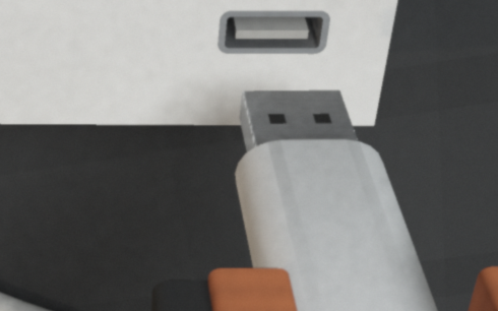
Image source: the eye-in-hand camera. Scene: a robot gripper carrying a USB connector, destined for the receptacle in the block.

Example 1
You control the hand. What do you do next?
Shift the USB connector 0.9 mm toward the viewer. Then guide it straight in.
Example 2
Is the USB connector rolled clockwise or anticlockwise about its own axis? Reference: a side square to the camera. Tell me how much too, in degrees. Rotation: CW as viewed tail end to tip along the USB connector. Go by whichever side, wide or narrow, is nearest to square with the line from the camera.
18° clockwise
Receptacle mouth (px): [273, 32]
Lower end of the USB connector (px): [289, 103]
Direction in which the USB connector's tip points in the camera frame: [0.01, -0.55, 0.83]
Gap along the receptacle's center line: 14.1 mm
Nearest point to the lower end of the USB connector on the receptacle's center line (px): [289, 97]
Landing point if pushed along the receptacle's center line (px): [272, 37]
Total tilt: 1°
